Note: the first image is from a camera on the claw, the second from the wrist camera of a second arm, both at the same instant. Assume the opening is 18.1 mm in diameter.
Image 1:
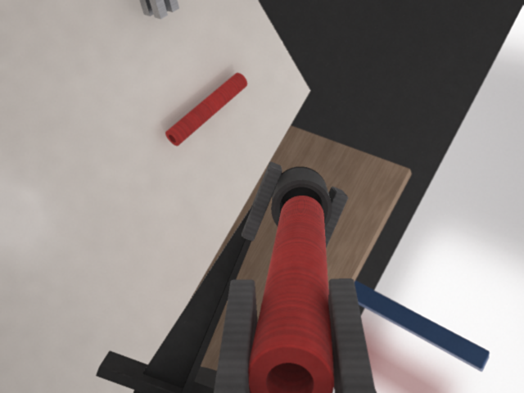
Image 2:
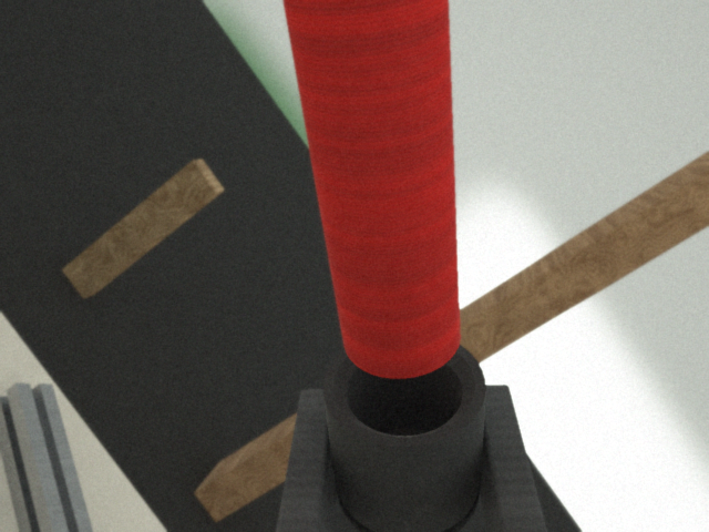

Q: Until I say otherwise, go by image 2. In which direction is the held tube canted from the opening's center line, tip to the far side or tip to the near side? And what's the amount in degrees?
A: far side, 1 degree
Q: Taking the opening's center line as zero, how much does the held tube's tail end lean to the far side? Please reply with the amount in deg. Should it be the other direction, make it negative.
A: -1
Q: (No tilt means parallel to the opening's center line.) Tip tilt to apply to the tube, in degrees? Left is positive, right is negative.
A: +3°
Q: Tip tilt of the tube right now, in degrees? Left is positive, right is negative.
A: -3°
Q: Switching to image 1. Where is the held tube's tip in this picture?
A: (302, 216)
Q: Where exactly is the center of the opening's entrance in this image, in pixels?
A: (301, 209)
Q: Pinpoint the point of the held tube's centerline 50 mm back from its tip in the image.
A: (298, 271)
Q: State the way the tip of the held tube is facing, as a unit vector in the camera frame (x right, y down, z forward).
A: [0.10, -0.28, 0.95]
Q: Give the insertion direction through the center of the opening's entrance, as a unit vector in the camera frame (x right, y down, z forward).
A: [0.05, -0.28, 0.96]
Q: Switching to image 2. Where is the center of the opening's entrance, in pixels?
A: (403, 381)
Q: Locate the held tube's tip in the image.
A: (401, 336)
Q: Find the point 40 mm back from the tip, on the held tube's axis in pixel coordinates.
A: (373, 66)
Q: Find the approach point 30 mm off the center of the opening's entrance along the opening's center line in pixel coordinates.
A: (397, 213)
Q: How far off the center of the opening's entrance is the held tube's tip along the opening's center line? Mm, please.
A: 9.3 mm
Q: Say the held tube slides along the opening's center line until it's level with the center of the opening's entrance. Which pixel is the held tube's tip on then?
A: (403, 381)
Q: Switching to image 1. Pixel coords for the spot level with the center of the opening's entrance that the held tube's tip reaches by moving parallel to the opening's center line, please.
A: (301, 209)
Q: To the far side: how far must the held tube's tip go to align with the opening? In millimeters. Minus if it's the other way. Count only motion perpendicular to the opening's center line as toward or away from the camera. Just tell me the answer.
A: 0.1
